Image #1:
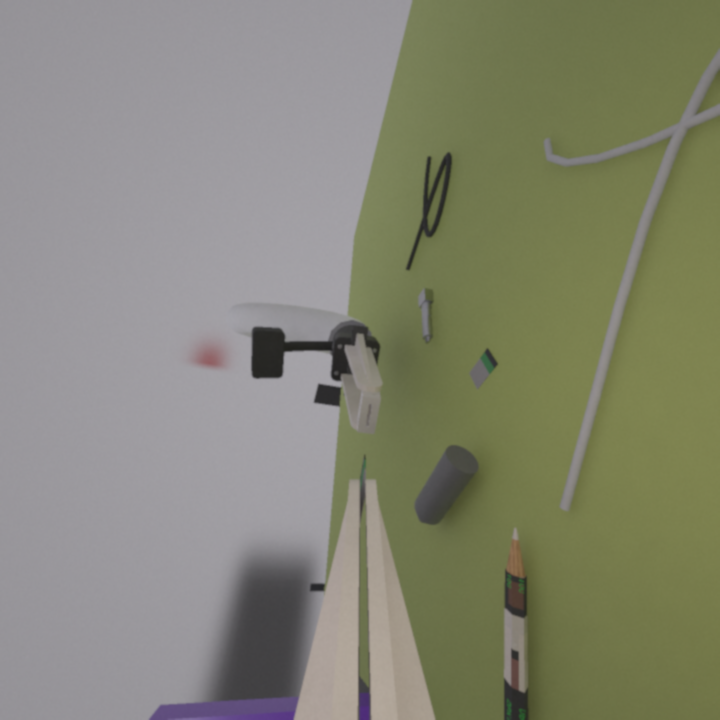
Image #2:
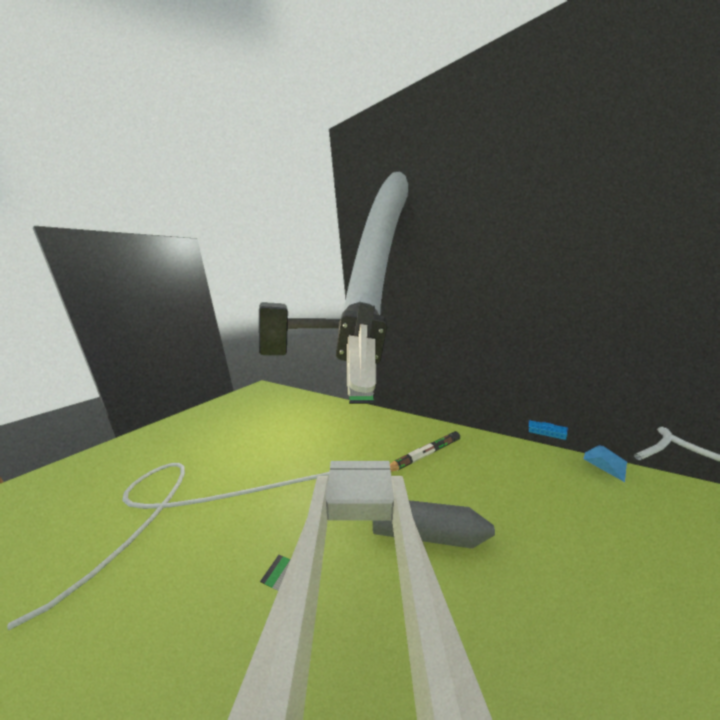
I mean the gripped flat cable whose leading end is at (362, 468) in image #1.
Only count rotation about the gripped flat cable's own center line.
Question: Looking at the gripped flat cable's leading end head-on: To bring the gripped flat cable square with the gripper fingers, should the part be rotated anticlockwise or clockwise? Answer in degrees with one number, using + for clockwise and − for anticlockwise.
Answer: +9
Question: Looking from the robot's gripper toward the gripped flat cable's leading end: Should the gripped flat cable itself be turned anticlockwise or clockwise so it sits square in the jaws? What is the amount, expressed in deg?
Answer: Anticlockwise, 9°
